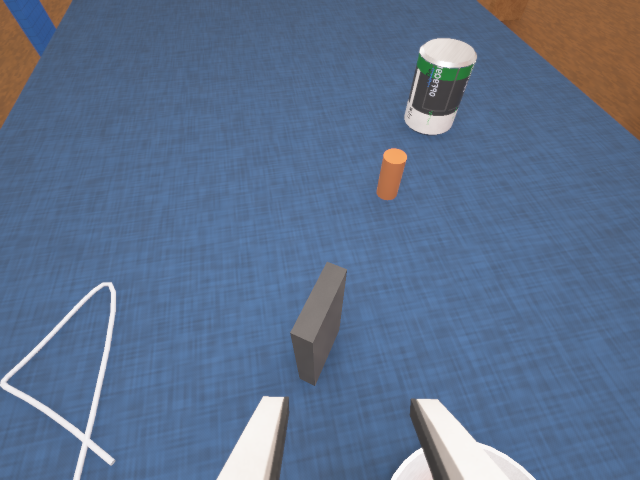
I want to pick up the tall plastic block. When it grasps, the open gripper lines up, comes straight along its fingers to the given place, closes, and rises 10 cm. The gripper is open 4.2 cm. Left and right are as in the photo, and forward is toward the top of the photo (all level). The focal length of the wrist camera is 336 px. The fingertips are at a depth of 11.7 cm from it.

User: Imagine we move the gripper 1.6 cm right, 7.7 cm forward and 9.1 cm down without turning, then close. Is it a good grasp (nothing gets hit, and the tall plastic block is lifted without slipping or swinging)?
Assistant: No.

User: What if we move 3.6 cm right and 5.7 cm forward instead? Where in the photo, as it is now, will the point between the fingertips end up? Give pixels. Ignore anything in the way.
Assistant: (422, 265)

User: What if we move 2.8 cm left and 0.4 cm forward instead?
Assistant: (268, 393)

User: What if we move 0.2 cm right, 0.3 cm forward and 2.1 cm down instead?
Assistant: (351, 405)

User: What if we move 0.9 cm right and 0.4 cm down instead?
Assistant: (372, 407)

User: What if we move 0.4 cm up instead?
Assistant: (350, 404)

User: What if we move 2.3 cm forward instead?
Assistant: (346, 340)

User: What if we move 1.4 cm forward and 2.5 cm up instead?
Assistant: (353, 342)
